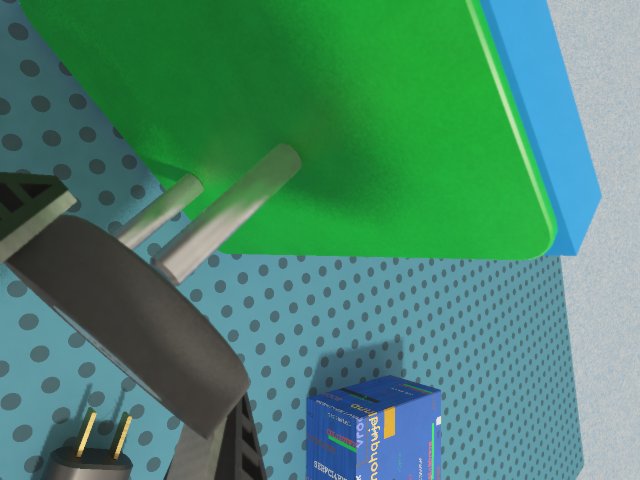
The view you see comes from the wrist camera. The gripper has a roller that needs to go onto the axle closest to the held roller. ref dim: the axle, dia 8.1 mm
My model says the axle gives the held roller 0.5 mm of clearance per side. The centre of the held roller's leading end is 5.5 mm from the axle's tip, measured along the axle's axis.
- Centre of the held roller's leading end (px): (157, 307)
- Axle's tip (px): (161, 275)
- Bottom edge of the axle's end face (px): (172, 286)
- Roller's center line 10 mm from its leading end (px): (116, 347)
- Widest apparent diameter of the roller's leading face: 255 px
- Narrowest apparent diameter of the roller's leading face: 45 px
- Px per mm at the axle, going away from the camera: 1.1
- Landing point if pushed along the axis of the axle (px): (177, 287)
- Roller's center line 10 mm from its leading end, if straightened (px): (116, 346)
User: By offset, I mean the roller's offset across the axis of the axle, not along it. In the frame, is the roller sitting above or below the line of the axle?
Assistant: Below
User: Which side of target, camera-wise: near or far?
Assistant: Near.
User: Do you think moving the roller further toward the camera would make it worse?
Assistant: Yes
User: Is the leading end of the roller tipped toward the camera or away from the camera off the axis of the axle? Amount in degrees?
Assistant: 0°
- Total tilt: 0°
